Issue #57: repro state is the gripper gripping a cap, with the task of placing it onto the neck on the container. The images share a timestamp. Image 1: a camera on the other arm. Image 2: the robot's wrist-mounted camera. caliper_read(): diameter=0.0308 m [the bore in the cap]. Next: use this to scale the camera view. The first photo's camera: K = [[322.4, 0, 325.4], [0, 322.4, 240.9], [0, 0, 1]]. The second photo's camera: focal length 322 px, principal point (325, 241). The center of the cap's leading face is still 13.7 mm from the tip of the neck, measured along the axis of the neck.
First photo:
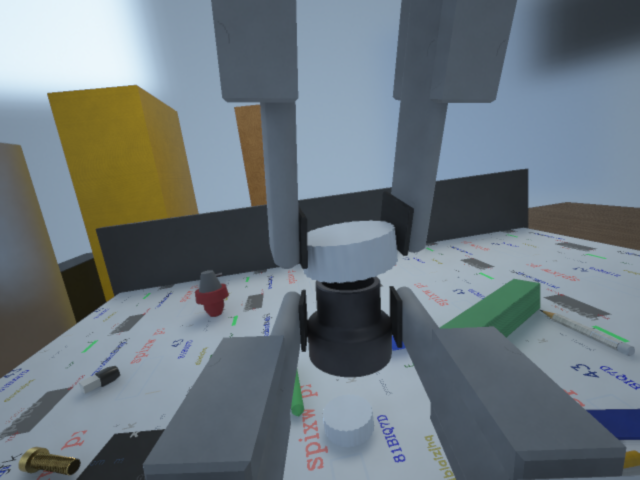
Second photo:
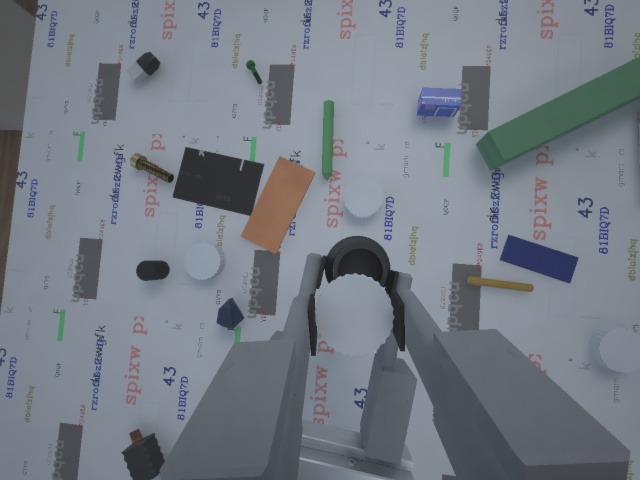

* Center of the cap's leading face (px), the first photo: (350, 264)
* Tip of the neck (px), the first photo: (347, 280)
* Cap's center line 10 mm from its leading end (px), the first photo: (346, 239)
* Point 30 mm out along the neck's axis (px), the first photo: (345, 215)
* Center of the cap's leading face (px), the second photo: (354, 310)
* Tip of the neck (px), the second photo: (360, 271)
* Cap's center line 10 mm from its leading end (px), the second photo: (353, 314)
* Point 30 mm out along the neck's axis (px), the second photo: (365, 275)
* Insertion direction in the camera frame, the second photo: [0.03, 0.02, 1.00]
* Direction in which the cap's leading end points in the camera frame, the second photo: [0.14, 0.03, 0.99]
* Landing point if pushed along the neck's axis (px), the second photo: (353, 305)
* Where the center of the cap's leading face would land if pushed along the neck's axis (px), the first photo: (351, 296)
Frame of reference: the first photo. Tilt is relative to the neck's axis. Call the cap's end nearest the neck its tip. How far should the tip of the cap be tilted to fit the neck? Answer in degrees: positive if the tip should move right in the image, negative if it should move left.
-6°
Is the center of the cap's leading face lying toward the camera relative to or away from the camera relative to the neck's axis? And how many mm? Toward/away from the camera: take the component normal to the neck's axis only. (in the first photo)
Toward, 18.9 mm
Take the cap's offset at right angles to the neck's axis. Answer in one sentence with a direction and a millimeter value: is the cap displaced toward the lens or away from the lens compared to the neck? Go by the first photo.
It is displaced 18.9 mm toward the lens.
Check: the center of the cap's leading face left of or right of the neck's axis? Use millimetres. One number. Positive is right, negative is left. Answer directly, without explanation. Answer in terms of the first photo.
1.3
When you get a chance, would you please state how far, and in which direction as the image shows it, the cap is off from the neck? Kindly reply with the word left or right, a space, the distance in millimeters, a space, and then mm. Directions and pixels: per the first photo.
right 1.3 mm
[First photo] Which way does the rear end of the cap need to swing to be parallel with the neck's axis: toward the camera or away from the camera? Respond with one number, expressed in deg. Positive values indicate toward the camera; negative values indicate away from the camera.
-1
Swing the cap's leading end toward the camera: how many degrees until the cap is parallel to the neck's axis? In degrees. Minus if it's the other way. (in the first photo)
1
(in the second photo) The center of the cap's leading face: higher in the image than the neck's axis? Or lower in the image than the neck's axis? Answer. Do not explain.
Lower
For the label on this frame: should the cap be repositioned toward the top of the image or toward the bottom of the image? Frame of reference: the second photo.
Top
